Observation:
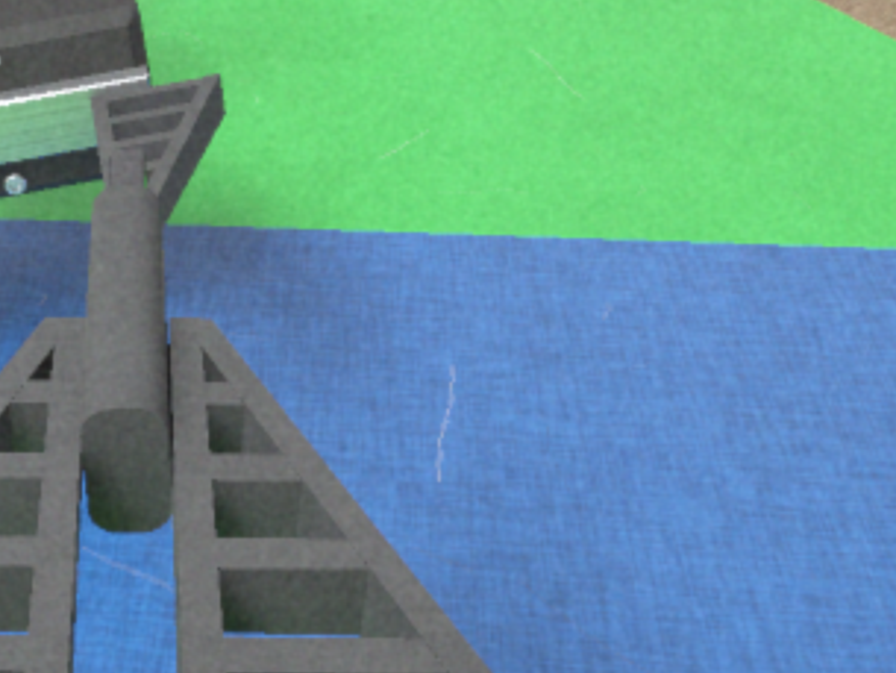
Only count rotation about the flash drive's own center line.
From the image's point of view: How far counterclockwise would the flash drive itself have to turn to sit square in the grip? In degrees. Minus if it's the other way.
-4
